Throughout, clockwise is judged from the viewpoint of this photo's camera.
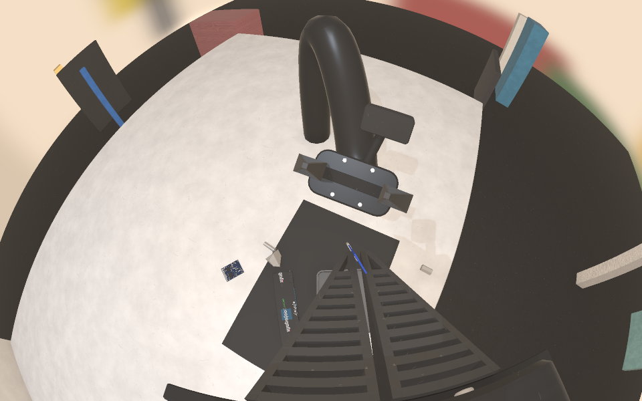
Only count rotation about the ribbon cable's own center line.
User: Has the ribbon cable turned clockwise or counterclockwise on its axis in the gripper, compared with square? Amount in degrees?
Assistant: 30° counterclockwise
